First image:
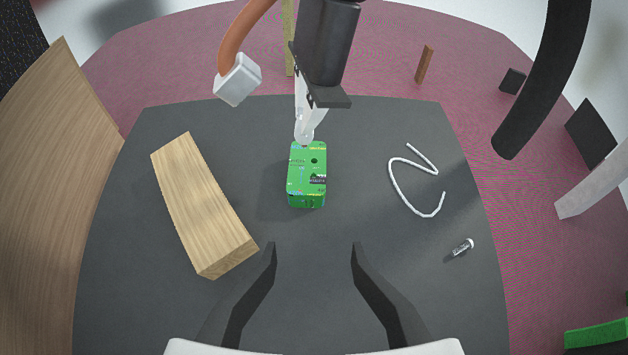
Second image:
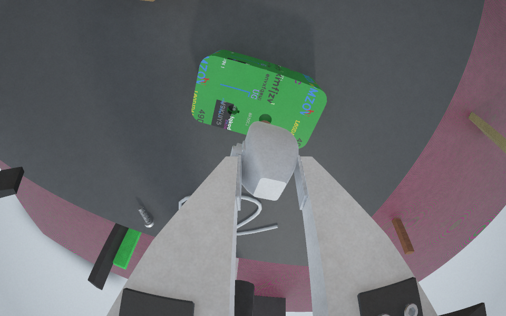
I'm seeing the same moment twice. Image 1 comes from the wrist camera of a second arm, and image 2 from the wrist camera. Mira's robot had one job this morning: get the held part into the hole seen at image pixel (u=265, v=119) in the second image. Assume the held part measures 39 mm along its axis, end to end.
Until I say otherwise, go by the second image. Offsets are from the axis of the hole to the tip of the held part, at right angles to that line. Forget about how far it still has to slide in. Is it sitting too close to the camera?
Yes
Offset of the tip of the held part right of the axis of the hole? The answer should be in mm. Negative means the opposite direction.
-1
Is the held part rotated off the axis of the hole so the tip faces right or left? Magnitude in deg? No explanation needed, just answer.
3.5° left
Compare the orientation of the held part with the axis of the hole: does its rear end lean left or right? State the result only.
Right
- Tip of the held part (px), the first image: (304, 145)
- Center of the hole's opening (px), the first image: (314, 160)
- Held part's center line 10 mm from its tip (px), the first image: (304, 138)
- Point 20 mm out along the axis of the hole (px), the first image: (314, 150)
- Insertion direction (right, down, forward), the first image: [-0.01, 0.54, 0.84]
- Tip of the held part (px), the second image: (264, 126)
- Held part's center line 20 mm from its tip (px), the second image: (266, 152)
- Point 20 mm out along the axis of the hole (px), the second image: (264, 135)
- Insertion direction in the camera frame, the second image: [0.06, -0.59, 0.81]
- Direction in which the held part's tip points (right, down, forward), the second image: [0.00, -0.61, 0.79]
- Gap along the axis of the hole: 33 mm
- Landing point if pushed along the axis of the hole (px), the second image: (264, 102)
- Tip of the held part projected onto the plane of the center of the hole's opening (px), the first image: (304, 163)
